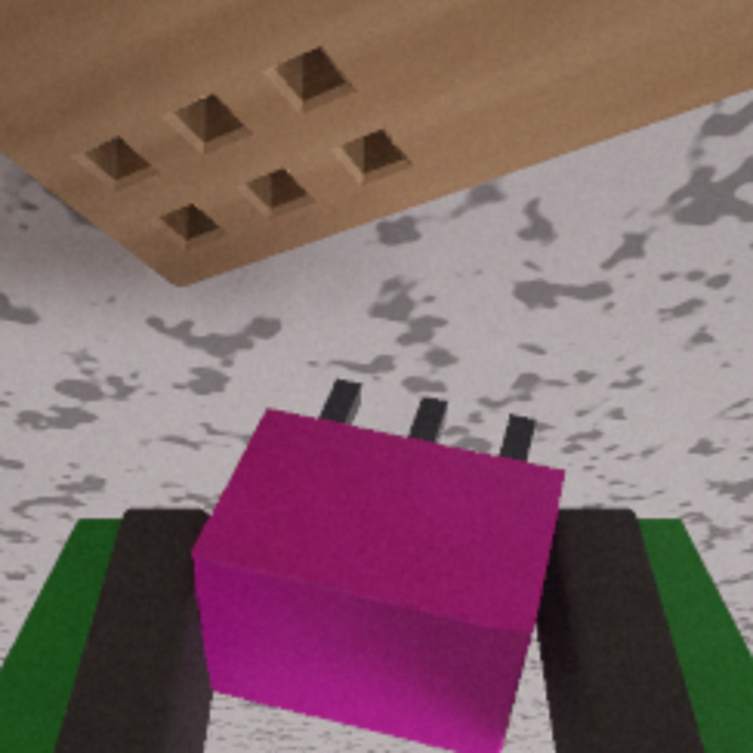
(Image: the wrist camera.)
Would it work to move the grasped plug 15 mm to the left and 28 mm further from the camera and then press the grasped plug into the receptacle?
No. That move goes the wrong way. Tilt the grasped plug's back end 15° to the right and 24° further from the camera, pivoting on its leading end. Turn it 29° anticlockwise, as seen from its back end. Move the grasped plug 15 mm to the left and 28 mm nearer to the camera. Then guide it straight in.

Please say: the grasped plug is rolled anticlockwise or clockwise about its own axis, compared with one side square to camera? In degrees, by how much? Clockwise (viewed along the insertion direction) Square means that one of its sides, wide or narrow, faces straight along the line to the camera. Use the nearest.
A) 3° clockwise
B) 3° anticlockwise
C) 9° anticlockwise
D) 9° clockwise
C

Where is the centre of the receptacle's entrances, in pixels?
[243, 161]

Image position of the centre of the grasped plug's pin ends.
[430, 442]

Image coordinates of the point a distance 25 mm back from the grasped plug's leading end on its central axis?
[360, 646]

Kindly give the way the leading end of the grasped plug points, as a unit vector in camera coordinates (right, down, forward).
[0.25, -0.72, 0.65]

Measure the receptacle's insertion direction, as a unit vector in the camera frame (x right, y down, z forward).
[0.00, -0.95, 0.31]

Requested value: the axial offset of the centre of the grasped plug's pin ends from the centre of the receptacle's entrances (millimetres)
8 mm

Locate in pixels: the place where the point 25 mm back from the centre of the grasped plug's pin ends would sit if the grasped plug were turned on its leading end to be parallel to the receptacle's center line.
[434, 708]

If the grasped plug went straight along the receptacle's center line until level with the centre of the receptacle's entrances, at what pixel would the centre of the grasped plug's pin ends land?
[428, 366]

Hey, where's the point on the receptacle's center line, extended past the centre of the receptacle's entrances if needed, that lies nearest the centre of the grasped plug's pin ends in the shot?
[239, 260]
